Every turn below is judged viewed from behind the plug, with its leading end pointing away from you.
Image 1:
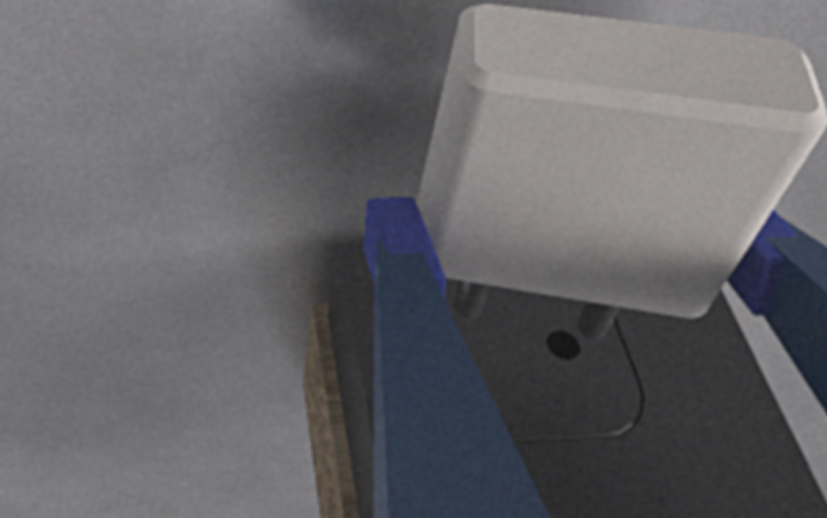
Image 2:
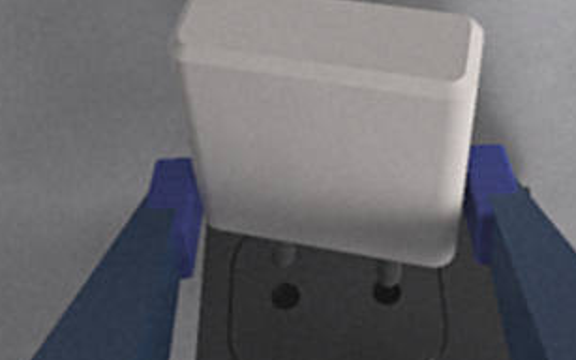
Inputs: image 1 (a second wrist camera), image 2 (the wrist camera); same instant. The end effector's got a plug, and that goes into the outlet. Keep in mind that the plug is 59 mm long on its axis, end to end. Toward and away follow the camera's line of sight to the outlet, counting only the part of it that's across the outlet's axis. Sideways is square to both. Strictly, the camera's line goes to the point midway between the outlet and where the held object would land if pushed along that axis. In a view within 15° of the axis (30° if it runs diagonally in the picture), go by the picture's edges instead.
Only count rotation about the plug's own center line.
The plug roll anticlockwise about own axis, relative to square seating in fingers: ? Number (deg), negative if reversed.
-14
